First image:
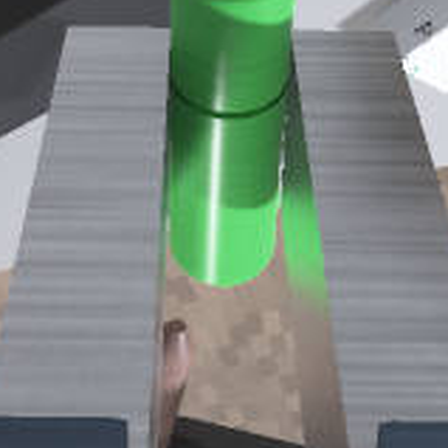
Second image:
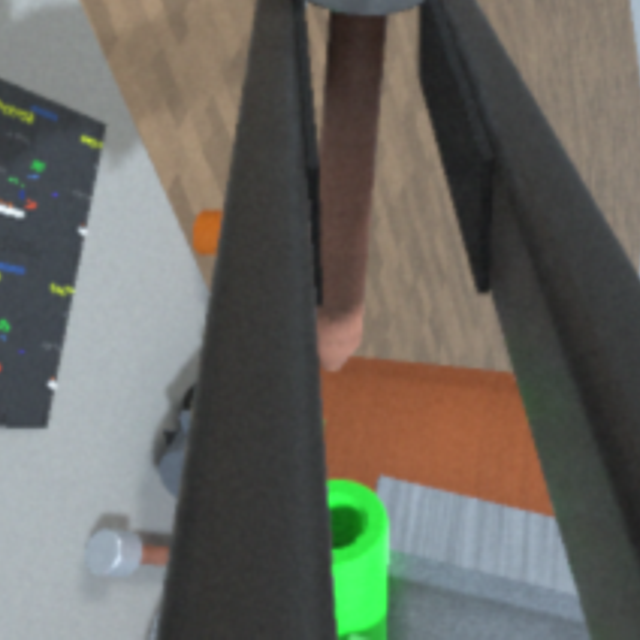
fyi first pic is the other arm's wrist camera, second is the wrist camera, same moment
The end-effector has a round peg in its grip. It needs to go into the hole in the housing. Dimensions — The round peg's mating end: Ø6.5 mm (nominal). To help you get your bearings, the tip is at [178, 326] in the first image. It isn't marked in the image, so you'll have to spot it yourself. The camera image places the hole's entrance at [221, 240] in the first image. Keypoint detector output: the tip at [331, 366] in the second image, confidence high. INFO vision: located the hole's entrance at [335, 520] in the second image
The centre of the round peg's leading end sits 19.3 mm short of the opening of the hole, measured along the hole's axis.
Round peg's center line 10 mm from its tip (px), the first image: [164, 372]
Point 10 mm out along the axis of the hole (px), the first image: [219, 291]
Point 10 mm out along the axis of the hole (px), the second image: [334, 460]
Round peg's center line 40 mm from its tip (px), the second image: [355, 48]
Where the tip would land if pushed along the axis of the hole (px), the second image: [333, 484]
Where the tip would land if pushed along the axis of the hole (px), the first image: [179, 231]

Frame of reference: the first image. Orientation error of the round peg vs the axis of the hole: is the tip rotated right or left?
Right

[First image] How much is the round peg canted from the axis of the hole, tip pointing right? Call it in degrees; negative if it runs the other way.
9.8

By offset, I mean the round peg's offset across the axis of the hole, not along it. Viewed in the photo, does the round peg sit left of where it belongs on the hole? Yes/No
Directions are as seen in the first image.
Yes

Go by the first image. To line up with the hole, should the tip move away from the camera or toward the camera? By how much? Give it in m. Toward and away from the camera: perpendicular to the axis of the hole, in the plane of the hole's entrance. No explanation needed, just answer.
Toward, 0.0011 m

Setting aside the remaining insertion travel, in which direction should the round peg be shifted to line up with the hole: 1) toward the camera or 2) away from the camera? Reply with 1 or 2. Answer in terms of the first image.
1

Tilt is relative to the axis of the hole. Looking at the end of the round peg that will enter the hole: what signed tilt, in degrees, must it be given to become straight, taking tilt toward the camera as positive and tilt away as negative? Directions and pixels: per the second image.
-9.1°

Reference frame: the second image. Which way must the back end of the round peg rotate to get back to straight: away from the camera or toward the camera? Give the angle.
Toward the camera, 9.1°
